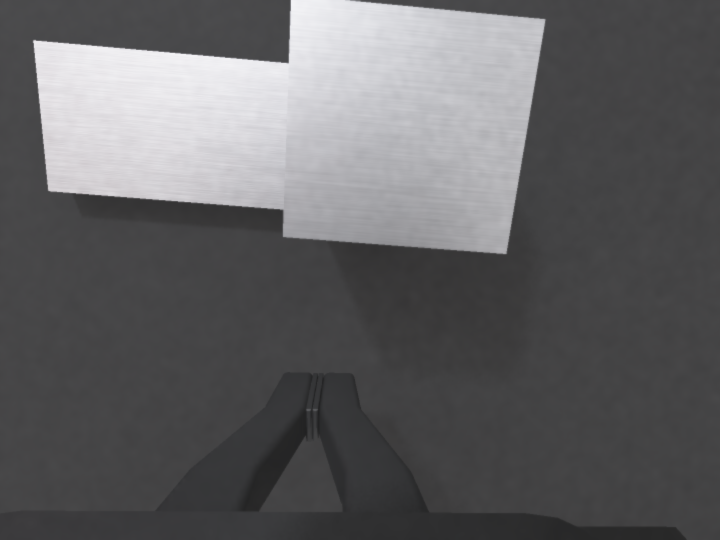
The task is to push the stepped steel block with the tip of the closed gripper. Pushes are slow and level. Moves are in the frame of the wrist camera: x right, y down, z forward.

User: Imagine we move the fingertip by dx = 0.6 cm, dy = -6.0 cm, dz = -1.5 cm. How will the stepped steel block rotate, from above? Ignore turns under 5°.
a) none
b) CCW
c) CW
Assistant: a

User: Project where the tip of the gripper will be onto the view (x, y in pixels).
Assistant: (335, 192)

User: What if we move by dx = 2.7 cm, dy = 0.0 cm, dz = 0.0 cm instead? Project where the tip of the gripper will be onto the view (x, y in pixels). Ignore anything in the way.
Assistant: (402, 386)

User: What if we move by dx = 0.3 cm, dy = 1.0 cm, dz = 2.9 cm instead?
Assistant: (332, 391)

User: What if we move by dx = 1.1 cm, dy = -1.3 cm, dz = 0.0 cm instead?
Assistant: (353, 345)

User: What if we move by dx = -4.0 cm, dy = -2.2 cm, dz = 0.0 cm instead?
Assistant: (193, 316)

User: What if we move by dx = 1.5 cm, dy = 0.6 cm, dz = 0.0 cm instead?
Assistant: (364, 405)
